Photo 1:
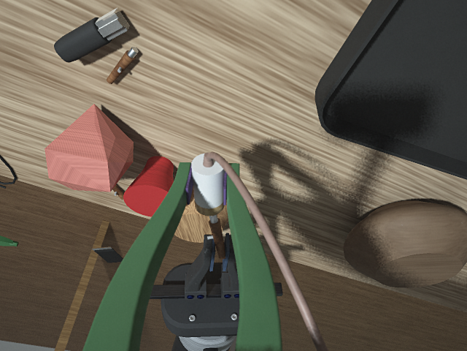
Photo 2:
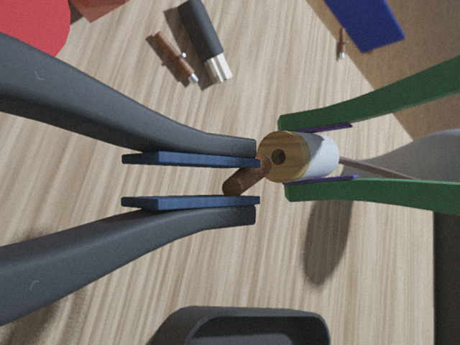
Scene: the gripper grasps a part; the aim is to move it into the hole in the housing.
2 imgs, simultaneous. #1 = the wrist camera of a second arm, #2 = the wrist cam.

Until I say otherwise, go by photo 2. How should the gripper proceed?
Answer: Tilt the part's back end 10° toward the top of the picture and 18° to the far side, pivoting on its tip. Shift the part 2 mm toward the top of the picture. Then slide it straight in.
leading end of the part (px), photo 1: x=212, y=213
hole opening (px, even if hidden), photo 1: x=209, y=204
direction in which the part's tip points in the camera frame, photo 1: [-0.16, -0.89, -0.44]
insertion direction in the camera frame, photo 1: [0.03, -0.72, -0.69]
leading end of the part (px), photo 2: x=264, y=162
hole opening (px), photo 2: x=278, y=156
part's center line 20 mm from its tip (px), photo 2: x=247, y=176
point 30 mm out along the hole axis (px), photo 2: x=222, y=158
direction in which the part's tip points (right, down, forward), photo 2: [0.31, -0.21, 0.93]
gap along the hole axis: 9 mm
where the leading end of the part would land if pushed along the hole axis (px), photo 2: x=278, y=161
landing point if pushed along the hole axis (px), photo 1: x=212, y=204
